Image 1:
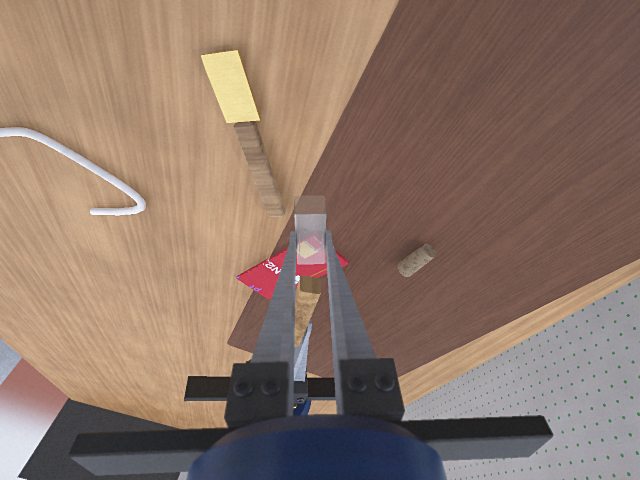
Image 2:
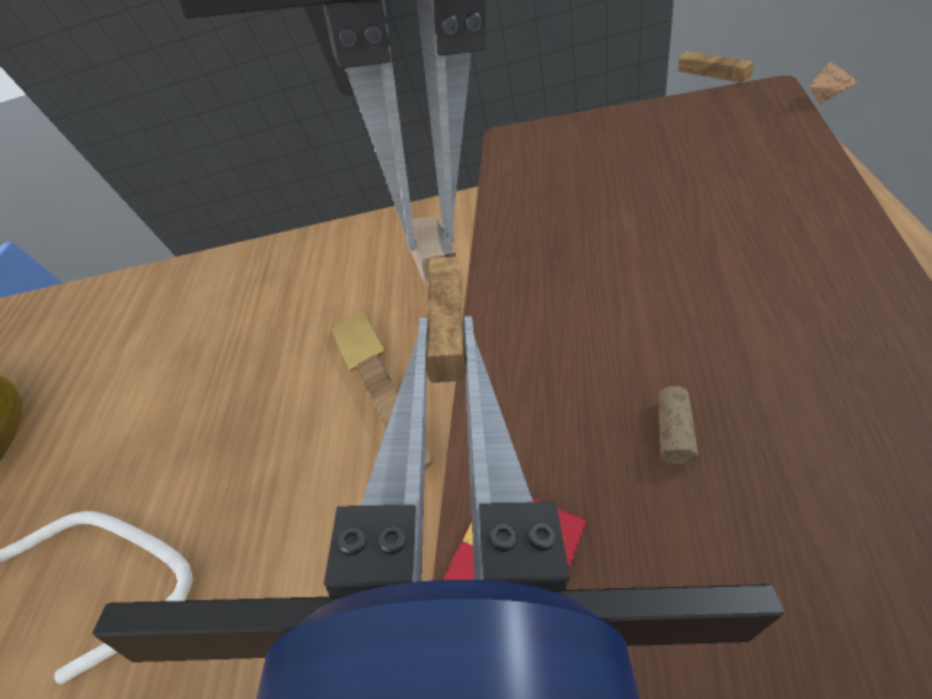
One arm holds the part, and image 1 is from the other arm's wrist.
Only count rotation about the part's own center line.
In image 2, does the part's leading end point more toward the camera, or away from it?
Away

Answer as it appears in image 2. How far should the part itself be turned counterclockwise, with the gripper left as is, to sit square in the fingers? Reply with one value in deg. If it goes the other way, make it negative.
-5
